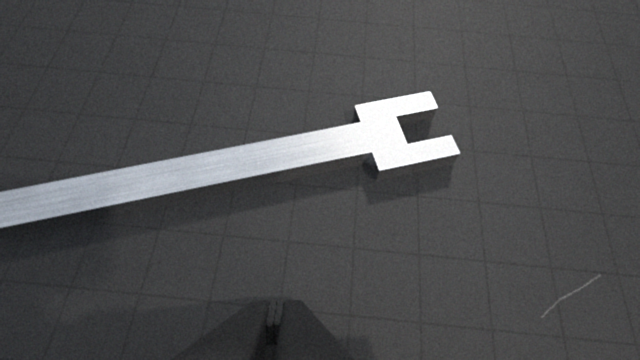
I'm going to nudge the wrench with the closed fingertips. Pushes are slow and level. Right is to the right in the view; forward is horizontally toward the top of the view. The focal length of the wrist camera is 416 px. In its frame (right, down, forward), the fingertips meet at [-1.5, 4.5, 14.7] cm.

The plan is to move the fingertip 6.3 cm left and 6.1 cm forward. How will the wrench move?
It slides, and turns clockwise by about 15° (seen from above).

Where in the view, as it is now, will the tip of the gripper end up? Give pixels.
[135, 158]

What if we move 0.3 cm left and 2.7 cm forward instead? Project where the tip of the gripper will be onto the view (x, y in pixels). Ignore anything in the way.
[274, 237]

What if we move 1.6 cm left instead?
[232, 308]
